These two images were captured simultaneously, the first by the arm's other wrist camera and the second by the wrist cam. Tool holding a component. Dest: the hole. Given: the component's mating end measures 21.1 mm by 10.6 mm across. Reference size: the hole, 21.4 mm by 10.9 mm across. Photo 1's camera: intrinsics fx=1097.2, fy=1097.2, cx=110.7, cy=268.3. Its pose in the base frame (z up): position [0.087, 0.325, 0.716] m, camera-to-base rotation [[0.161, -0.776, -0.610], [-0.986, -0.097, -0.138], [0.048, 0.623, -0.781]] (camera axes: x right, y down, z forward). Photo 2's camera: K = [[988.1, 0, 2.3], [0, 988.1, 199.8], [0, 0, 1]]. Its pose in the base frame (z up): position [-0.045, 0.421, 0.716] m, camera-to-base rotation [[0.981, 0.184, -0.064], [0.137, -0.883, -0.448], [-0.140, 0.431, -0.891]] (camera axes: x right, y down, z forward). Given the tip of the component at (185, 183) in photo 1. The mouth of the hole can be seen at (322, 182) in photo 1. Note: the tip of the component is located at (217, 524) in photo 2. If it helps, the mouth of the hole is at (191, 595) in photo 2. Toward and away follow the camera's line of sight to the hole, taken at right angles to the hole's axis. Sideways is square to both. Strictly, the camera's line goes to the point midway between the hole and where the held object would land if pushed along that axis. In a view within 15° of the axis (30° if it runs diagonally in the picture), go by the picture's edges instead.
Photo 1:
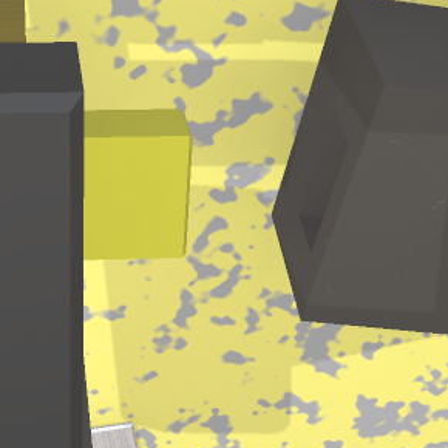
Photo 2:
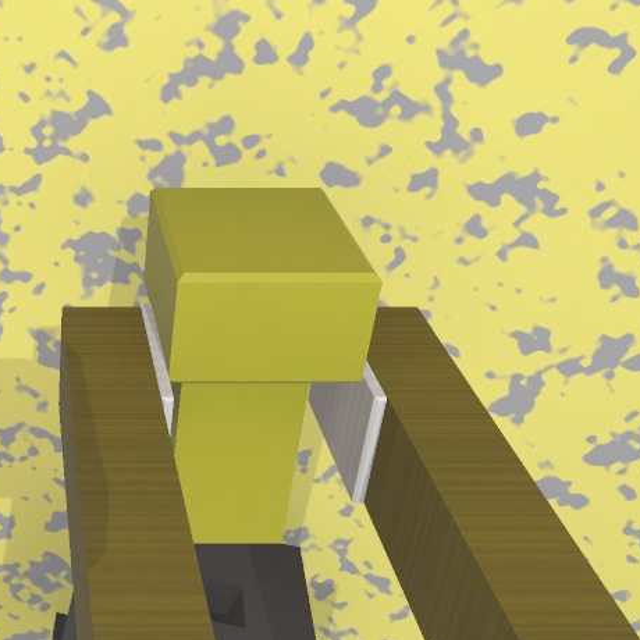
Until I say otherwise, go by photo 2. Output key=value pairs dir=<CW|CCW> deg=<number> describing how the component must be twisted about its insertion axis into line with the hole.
dir=CW deg=8
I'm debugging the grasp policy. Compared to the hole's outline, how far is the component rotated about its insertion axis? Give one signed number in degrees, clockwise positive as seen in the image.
-8°
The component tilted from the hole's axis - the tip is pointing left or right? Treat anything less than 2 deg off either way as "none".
Right
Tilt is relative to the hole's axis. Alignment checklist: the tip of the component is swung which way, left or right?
right
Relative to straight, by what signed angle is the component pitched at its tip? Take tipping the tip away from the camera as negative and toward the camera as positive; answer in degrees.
-3°
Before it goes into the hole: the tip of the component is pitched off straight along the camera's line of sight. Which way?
Away from the lens
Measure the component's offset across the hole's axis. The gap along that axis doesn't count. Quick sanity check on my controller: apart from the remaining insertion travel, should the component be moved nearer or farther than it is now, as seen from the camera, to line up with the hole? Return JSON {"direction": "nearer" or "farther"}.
{"direction": "farther"}
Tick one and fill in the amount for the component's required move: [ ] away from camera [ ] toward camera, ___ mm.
Away from camera, 4.2 mm
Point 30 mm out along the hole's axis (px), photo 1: (143, 162)
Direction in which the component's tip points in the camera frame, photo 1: [1.00, -0.02, 0.08]
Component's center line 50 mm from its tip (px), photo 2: (247, 298)
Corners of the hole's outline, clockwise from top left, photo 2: (138, 563), (241, 585), (246, 628), (137, 605)
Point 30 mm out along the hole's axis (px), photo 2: (226, 482)
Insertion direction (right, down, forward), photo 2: [-0.14, 0.88, 0.45]
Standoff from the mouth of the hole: 23.5 mm
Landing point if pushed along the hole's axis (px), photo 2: (189, 611)
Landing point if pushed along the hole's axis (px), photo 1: (326, 199)
